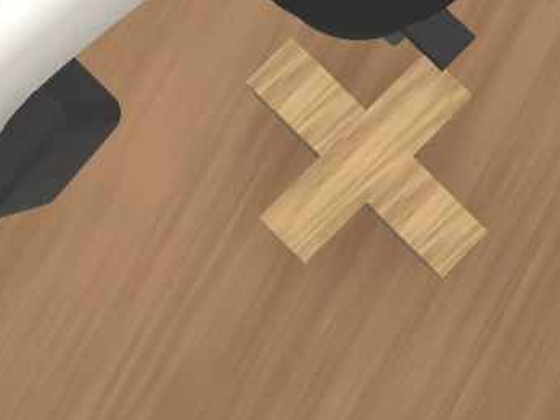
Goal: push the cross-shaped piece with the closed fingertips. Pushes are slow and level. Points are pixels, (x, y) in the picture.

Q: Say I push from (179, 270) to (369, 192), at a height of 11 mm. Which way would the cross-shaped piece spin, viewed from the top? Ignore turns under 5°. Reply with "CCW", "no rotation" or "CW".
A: CCW
